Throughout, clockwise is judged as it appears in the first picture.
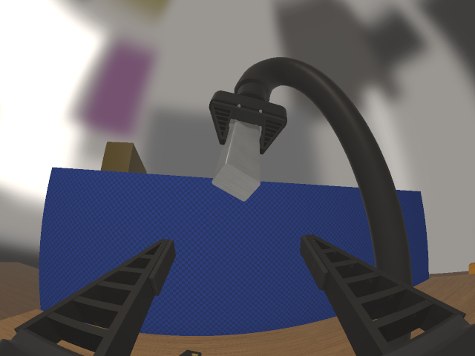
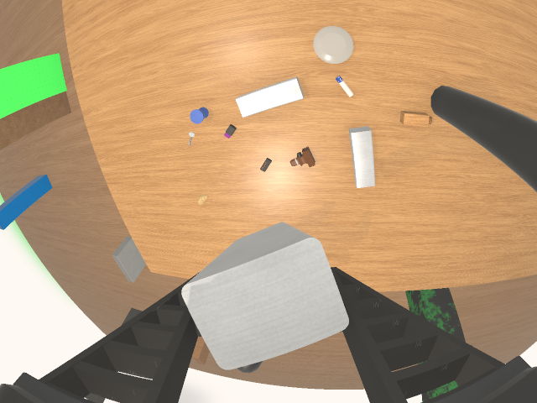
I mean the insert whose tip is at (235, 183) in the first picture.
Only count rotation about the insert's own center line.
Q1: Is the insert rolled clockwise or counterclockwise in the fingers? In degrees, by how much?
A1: Clockwise, 20.1°

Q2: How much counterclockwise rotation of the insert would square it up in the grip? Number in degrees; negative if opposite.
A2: 20.1

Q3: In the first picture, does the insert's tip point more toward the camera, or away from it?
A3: Toward
